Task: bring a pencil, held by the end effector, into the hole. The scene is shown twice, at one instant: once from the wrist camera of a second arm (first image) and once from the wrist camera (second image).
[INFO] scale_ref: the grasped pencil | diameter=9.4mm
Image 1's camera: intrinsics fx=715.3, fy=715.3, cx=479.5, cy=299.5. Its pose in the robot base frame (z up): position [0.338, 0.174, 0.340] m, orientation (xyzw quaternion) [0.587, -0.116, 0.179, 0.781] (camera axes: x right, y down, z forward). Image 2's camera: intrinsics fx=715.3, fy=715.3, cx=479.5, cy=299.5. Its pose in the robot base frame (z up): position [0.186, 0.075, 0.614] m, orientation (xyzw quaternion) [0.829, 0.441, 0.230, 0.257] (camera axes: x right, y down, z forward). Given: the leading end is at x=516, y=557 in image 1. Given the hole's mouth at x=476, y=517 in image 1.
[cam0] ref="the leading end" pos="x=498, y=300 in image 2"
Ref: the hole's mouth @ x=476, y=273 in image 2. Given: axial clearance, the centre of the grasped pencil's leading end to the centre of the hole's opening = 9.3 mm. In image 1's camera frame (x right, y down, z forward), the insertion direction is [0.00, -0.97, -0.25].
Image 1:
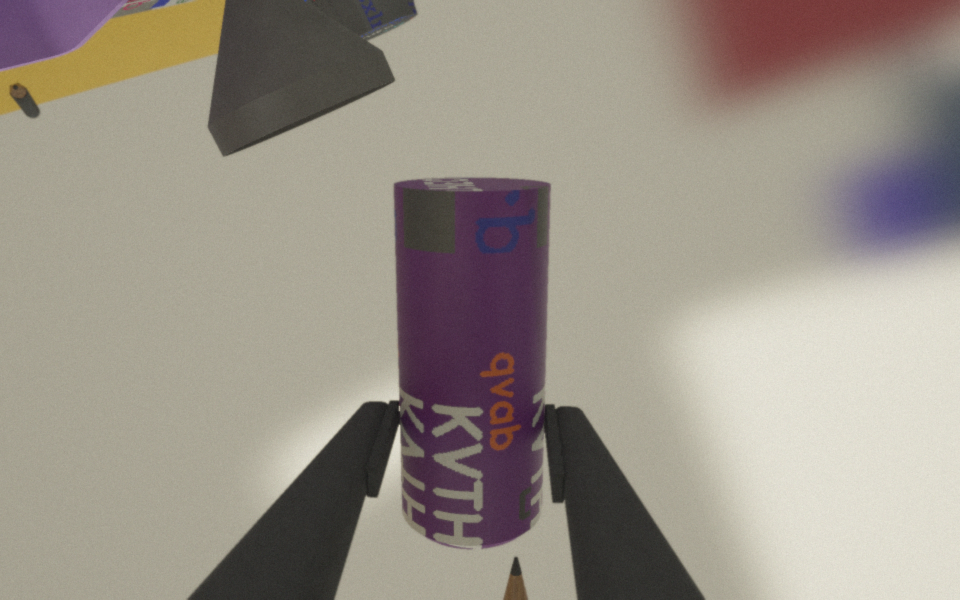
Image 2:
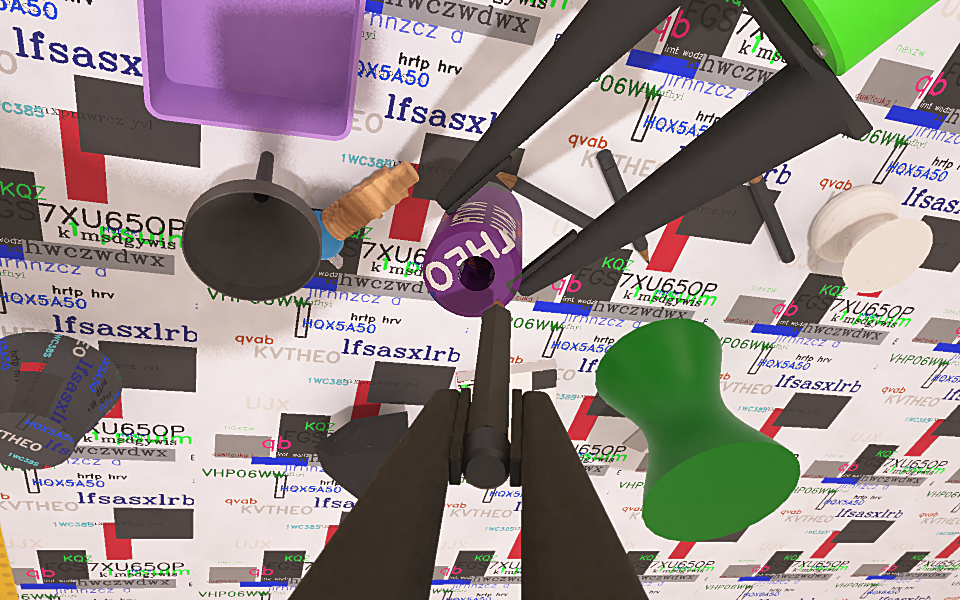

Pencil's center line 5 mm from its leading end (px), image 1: x=516, y=576
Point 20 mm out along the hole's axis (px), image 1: x=476, y=591
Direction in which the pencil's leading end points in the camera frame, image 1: [-0.01, -0.97, -0.24]
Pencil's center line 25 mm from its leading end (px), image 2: x=496, y=330
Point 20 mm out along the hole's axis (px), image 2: x=472, y=293
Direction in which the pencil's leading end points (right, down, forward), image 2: [0.05, -0.34, 0.94]
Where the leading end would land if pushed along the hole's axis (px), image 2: x=499, y=291
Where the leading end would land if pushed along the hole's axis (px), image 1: x=516, y=522
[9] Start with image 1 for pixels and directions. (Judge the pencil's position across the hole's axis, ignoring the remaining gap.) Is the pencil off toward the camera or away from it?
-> toward
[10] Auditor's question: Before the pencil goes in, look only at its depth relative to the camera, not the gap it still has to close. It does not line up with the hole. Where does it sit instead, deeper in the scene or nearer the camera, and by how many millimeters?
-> Nearer the camera, 2 mm
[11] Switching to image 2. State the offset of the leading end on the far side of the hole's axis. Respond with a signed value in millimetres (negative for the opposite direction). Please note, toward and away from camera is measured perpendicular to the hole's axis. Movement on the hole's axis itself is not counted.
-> 5
